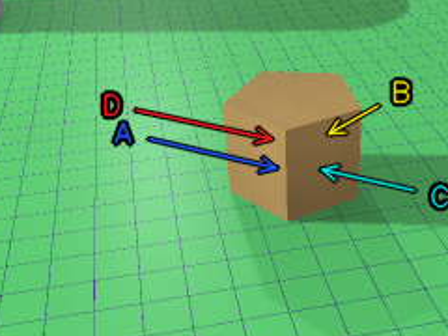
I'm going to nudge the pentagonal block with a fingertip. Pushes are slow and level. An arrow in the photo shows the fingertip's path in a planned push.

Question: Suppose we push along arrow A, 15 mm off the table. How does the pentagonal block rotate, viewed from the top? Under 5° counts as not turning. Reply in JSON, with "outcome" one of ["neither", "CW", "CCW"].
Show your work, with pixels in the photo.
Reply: The push goes from (148, 138) to (275, 168).
In the photo, it goes mostly right.
The center of mass is at (294, 141).
The push's line passes below the center of mass.
Pushing right, below the center of mass, turns it counterclockwise.
Answer: {"outcome": "CCW"}
